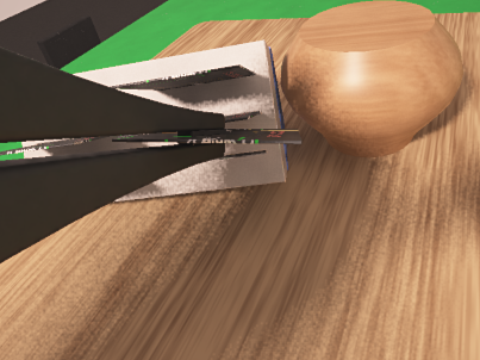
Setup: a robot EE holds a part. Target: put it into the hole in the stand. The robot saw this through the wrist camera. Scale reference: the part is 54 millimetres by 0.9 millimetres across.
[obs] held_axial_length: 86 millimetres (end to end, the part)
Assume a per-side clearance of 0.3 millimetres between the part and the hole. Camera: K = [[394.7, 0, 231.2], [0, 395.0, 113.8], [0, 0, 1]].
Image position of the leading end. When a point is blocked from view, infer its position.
[242, 129]
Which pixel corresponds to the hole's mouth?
[214, 158]
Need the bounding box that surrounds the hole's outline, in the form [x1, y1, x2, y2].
[167, 150, 264, 165]
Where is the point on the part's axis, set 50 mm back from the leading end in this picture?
[225, 134]
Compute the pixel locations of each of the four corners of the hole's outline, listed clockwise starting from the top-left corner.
[167, 163], [264, 150], [264, 153], [167, 165]
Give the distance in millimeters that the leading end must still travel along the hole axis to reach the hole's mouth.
Unclear from nearly end-on: about 0 to 17 mm. A side view would help.
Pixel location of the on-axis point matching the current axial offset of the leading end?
[210, 161]
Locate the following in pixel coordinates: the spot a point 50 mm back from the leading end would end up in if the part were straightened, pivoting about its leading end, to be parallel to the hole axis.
[223, 141]
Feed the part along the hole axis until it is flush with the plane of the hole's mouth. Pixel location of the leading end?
[244, 127]
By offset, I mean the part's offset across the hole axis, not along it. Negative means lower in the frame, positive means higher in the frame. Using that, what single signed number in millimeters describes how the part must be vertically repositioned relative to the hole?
-16 mm
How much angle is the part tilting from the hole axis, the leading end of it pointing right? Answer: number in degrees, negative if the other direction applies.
0
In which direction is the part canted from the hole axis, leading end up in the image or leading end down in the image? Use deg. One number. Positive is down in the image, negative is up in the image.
3
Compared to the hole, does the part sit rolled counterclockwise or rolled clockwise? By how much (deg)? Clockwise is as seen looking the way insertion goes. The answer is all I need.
clockwise, 8 degrees
